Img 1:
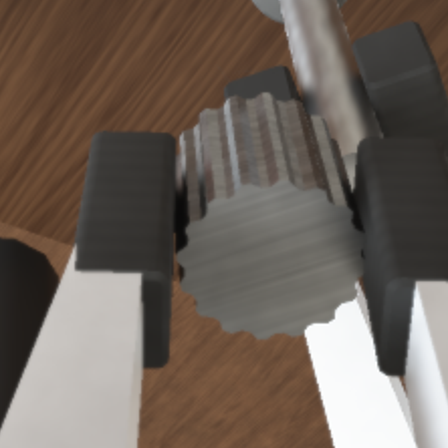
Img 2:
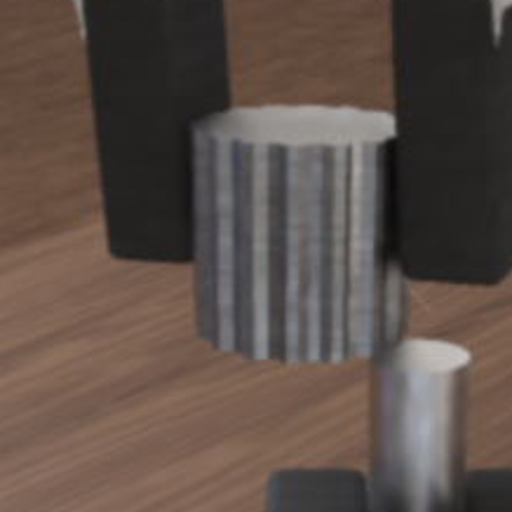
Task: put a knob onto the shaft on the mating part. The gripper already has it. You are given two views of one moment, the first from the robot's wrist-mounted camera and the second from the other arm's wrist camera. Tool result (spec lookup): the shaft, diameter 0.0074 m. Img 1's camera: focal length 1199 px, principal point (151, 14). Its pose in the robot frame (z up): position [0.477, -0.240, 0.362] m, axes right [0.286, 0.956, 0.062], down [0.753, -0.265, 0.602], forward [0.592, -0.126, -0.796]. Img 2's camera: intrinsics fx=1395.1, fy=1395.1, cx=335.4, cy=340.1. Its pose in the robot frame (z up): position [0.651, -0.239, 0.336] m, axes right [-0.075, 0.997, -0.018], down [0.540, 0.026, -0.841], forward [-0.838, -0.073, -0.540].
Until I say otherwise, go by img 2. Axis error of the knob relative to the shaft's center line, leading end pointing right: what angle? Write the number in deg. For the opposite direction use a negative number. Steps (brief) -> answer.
Leading end at (301, 327)
10 mm back along its center line: (302, 200)
If it were straight, that would be at (301, 199)
The difference has a component of 2.1 px right
At about 13.4 px/mm, that's 2.1 / 13.4 = 0.2 mm
Its rear end leans asin(0.2 / 10) = 1° that way, so its leading end points left
=> -1
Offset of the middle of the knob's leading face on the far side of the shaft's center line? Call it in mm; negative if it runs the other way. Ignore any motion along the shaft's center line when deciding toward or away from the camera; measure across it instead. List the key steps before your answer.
Img 2: leading end at (301, 327), shaft at (419, 355)
Img 1: leading end at (256, 167), shaft at (359, 184)
Let g be the gap along the axis, d the offset away from img 2's camera, and s the offset to the right in img 2
s ≈ -8.8 mm
In img 2 it looks 2.0 mm out along the axis: 0.95 g + 0.32 d + 0.01 s = 2.0
In img 1 it looks -4.1 mm out along the axis: 0.54 g - 0.84 d - 0.05 s = -4.1
Solving: g = 0.3 mm, d = 5.6 mm
=> 5.6
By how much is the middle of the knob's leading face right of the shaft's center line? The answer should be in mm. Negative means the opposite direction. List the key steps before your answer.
Leading end at (301, 327), shaft at (419, 355)
Gap along the axis ≈ 0.3 mm
Pushed straight on, it lands at (301, 331)
Its miss has a component of 117.5 px left
Scale that way ≈ 13.33 px/mm
Offset = 117.5 / 13.33 = 8.8 mm
=> -8.8
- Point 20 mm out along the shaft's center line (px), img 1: (394, 311)
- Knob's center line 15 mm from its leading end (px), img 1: (271, 257)
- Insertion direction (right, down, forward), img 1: [0.01, -0.39, 0.92]
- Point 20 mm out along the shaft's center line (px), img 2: (425, 79)
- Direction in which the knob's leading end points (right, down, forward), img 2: [-0.02, 0.94, 0.33]
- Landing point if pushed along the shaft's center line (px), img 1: (256, 165)
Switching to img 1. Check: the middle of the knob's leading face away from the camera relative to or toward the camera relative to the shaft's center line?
Toward
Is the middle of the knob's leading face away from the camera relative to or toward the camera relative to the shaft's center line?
Toward
